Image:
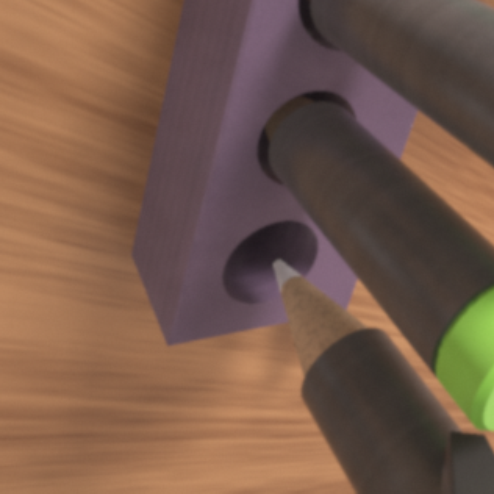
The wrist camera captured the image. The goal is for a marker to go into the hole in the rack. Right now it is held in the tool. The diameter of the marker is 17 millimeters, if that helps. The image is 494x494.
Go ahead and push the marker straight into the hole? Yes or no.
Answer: Yes. It's lined up and straight, so guide it straight in.
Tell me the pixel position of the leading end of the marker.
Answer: (277, 263)
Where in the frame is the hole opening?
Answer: (272, 262)
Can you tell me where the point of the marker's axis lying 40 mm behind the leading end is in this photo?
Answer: (385, 424)
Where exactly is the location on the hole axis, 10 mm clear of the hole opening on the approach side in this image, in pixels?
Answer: (294, 296)
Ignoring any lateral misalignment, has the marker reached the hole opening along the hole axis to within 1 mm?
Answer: Yes
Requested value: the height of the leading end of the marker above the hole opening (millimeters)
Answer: 0.2 mm
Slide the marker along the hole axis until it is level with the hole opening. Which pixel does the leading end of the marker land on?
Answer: (277, 263)
